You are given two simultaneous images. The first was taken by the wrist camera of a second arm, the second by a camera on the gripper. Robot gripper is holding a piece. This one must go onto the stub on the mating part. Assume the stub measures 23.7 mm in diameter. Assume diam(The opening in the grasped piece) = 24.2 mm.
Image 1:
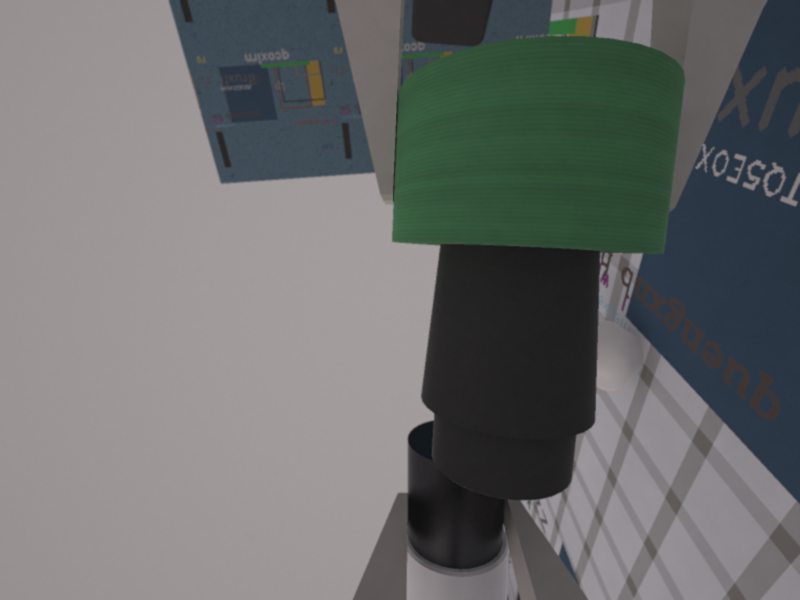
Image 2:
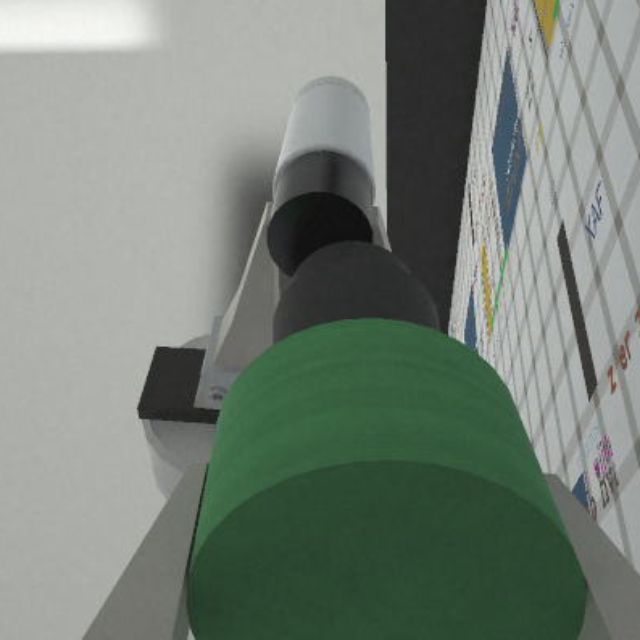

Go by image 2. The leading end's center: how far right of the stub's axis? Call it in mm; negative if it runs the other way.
7.6

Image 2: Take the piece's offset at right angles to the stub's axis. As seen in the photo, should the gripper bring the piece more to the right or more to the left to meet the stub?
It should bring it more to the left.

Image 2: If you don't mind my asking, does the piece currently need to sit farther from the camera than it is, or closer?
closer

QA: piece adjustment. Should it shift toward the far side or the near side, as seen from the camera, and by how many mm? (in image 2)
Near side, 13.0 mm

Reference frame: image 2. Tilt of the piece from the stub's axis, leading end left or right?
Left

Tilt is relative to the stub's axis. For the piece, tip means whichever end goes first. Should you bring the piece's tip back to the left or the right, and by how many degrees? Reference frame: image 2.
The right, 3°

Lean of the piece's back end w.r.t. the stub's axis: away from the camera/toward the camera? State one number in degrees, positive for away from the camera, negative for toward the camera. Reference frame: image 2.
-1
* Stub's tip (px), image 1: (456, 439)
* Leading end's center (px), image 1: (499, 460)
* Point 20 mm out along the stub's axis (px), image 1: (457, 359)
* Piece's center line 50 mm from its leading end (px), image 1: (518, 220)
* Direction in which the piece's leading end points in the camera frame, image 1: [-0.05, 0.99, 0.12]
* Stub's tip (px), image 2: (319, 240)
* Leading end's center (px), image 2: (351, 296)
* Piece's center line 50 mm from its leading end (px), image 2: (369, 473)
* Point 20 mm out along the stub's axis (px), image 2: (315, 290)
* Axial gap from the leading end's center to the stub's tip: 1.7 mm
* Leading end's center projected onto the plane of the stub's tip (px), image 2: (351, 292)
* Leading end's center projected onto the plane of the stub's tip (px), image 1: (498, 468)

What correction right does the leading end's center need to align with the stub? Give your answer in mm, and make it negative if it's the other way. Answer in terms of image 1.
-9.7

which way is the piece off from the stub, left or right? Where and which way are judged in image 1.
right
